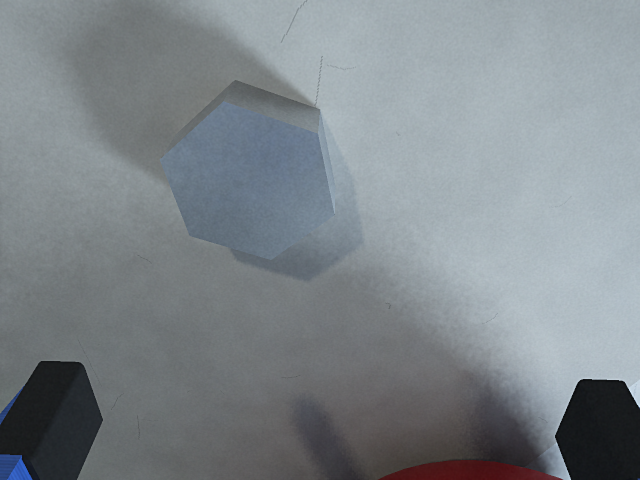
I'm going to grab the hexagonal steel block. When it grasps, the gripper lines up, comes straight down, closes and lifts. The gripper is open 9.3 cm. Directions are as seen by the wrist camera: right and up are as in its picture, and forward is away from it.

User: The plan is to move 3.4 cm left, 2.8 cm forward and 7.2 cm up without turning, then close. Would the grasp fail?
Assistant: Yes

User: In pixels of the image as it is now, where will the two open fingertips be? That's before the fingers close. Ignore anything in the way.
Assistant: [6, 74] and [376, 82]

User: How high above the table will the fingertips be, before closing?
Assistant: 0.9 cm
